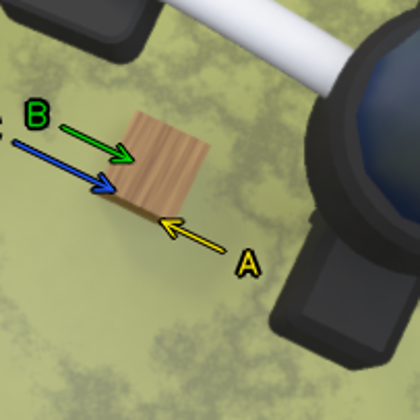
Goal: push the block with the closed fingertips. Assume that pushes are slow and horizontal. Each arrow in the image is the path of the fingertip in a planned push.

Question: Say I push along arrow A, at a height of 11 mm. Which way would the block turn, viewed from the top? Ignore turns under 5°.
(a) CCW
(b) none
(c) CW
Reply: c
